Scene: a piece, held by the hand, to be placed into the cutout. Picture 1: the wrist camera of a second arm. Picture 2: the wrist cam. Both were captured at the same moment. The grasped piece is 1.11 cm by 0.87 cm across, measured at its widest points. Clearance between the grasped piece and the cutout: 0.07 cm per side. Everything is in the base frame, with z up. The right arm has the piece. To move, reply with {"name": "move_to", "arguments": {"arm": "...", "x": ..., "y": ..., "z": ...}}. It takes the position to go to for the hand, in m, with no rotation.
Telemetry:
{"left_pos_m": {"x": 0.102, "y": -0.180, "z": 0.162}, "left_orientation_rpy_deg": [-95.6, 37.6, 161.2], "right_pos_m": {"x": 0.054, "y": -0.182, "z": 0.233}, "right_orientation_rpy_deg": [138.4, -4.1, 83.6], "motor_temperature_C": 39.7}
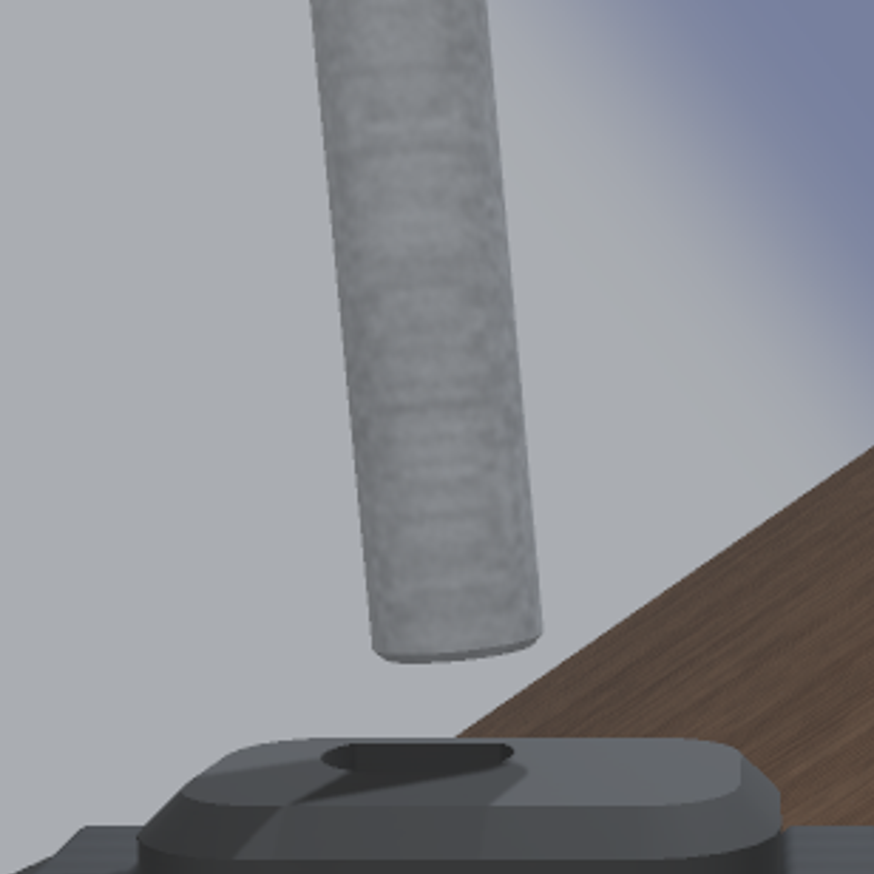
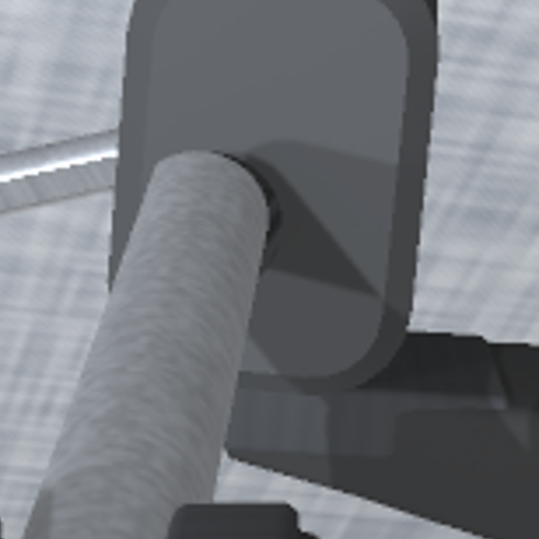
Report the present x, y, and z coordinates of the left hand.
{"x": 0.102, "y": -0.180, "z": 0.162}

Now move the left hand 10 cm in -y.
{"name": "move_to", "arguments": {"arm": "left", "x": 0.102, "y": -0.280, "z": 0.162}}
